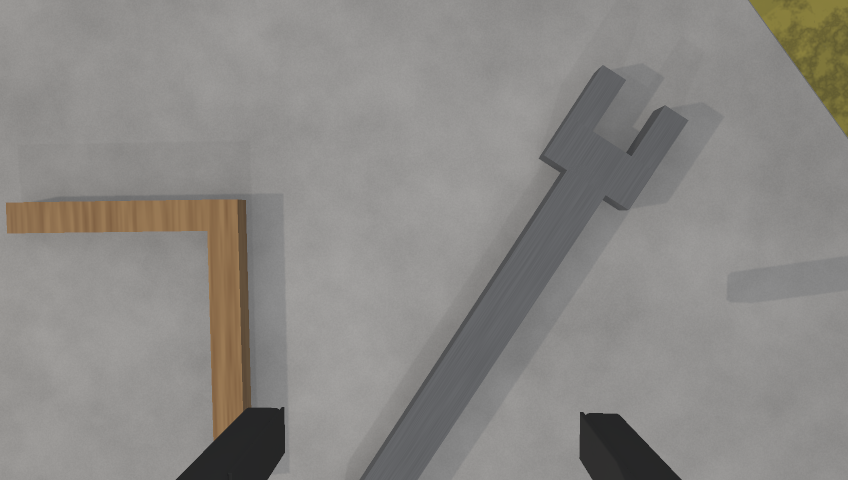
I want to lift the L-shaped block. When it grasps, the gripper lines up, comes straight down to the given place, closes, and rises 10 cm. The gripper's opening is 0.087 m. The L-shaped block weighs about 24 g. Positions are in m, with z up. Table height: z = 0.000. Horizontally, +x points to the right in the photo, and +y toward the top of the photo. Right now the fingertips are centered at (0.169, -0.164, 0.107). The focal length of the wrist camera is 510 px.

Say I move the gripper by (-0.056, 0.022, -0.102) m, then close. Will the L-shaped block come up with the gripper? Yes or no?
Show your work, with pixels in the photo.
Open fingertips: (231, 300) and (406, 303)
Their height above the table: 0.005 m
Way in: a finger hits the L-shaped block at (209, 314).
Answer: No
